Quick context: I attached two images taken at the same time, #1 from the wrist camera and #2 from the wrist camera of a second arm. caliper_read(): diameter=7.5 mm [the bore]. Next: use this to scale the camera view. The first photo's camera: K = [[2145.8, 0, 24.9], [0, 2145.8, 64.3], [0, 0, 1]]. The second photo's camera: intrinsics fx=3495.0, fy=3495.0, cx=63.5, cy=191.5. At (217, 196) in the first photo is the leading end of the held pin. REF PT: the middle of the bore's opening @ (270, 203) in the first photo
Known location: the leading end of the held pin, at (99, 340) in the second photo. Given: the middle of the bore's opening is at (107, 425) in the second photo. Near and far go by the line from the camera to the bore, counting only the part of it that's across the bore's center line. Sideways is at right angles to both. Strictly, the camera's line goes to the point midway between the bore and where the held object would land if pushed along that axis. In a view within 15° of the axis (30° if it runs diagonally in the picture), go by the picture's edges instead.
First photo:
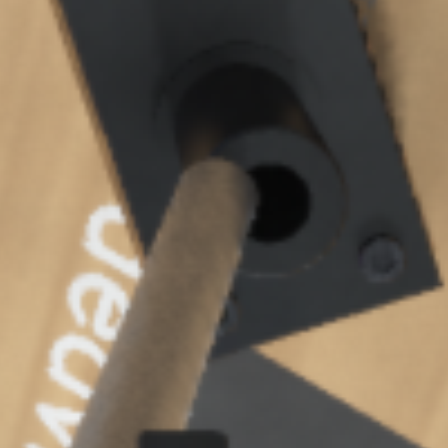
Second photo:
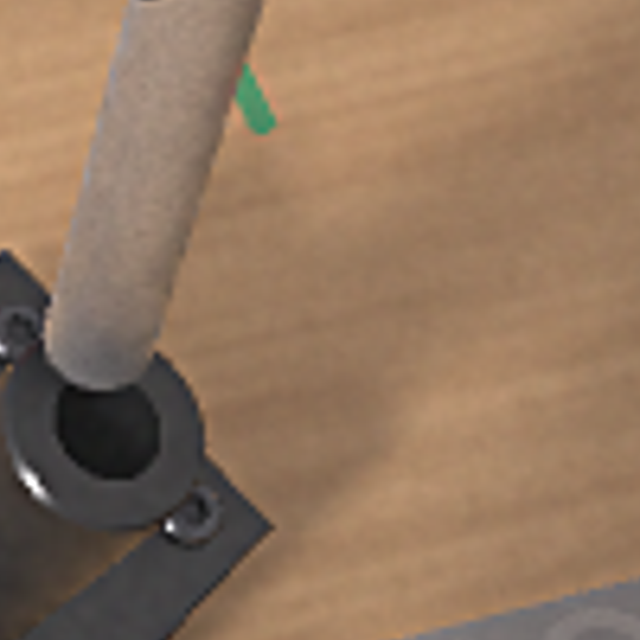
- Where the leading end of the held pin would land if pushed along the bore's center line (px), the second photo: (85, 352)
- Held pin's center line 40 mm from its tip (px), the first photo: (137, 411)
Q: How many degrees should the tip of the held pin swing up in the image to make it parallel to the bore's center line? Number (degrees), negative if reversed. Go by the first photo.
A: -10.7
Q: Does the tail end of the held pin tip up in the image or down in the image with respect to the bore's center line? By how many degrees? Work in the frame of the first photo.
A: Down, 10.7°
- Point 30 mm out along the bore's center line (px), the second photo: (317, 239)
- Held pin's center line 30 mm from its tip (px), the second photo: (170, 87)
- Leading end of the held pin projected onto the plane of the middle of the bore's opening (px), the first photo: (215, 190)
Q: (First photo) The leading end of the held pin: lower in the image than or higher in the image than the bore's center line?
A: Higher
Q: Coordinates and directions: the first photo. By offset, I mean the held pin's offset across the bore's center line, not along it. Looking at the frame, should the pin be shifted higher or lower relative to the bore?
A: Lower
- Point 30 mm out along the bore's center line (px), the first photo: (305, 289)
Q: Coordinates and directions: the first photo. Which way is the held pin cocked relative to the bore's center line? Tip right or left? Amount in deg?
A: Right, 11.8°
